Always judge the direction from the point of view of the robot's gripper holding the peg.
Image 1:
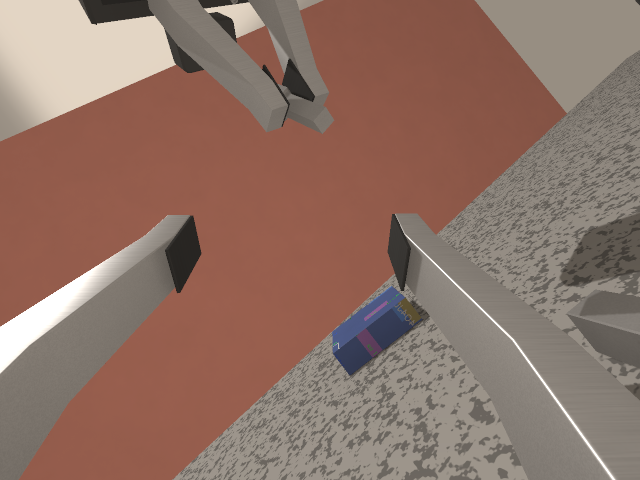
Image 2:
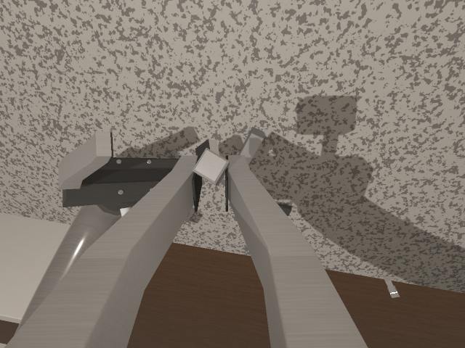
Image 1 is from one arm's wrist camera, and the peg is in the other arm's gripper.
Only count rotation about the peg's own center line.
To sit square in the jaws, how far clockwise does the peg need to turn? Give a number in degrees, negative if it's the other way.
-31
